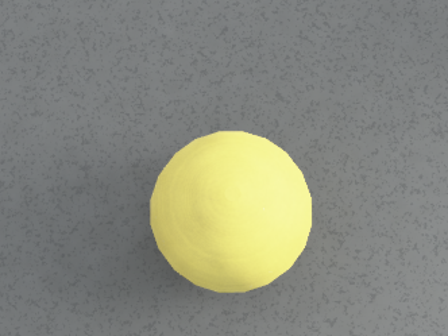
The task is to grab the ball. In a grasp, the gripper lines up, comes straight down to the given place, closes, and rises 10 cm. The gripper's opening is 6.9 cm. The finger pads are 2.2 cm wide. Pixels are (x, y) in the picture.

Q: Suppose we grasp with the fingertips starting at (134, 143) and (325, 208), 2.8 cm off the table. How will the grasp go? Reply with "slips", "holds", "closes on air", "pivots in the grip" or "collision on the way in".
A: holds
